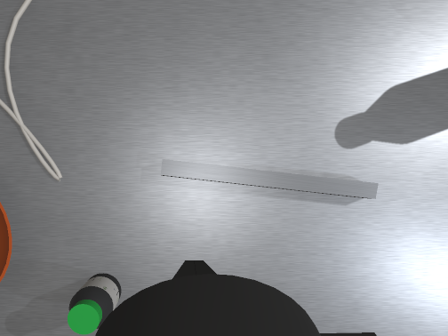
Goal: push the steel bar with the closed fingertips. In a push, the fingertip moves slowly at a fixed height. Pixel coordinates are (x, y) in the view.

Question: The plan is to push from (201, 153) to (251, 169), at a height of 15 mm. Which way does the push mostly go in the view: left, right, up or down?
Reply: right

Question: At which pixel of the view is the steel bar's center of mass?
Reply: (267, 179)

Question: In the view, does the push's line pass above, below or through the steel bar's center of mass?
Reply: Through it

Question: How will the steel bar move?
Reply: It slides along with almost no turn.
